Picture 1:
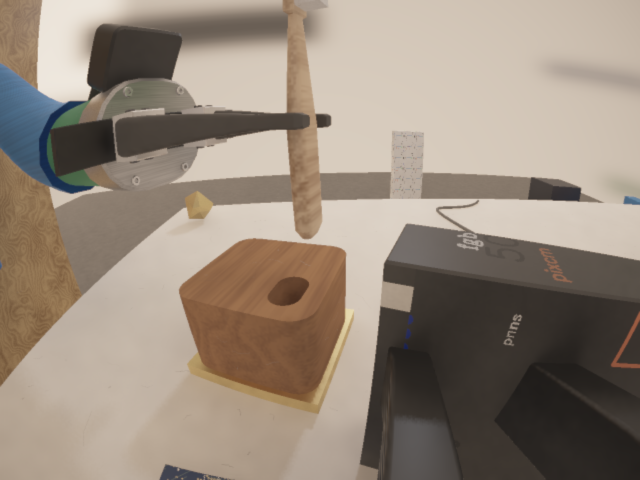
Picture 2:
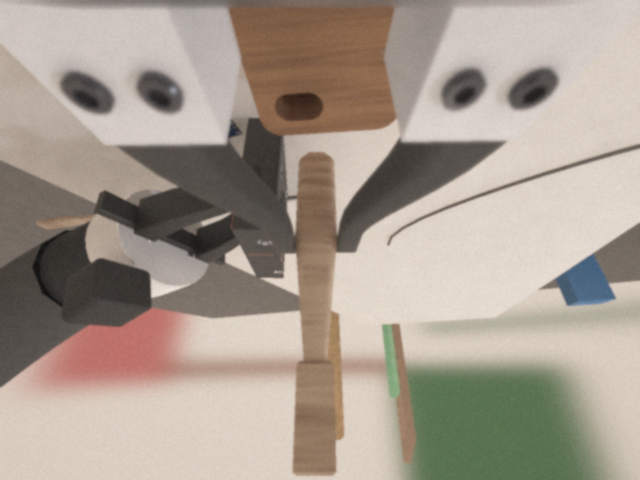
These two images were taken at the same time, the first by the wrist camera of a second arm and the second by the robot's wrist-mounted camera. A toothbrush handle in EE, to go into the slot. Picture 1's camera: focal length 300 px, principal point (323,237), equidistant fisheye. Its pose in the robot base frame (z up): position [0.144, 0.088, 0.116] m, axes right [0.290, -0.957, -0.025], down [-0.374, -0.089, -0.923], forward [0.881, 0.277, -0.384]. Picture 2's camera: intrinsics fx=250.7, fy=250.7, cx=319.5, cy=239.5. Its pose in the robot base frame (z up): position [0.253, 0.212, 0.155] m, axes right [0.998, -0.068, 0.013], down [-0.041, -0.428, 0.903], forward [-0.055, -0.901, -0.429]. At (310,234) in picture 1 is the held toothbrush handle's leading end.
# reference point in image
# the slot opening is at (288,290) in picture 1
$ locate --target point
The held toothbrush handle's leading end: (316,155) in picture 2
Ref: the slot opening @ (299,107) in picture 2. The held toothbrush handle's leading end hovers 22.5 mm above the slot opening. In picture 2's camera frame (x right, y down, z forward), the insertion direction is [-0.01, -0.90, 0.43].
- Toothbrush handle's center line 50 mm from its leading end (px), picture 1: (300,103)
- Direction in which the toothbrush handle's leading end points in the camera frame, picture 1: [0.06, 0.92, 0.38]
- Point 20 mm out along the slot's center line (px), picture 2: (298,139)
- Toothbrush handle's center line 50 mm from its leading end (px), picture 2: (315,257)
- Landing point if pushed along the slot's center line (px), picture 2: (316,120)
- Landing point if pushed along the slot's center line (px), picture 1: (312,283)
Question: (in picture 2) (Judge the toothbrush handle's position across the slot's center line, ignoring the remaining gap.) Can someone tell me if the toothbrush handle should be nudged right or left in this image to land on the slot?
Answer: It should be nudged left.
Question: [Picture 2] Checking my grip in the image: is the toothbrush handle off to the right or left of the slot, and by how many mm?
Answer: Right, 8.3 mm
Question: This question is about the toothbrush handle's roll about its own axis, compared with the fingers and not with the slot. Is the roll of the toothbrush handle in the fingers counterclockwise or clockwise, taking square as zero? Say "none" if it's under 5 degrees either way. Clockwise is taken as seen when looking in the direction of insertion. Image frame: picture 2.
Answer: none
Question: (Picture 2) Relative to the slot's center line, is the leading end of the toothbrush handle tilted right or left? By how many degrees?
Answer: Right, 1 degree
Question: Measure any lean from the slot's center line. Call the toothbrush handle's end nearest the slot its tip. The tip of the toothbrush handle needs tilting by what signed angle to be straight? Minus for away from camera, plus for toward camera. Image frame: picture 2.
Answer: +2°
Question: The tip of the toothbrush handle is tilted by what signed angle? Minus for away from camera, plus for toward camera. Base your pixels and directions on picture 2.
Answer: -2°
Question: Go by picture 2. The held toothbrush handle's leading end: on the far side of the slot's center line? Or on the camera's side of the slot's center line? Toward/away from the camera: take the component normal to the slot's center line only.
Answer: Far side
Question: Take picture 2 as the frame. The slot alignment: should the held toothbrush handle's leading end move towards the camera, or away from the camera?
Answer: Towards
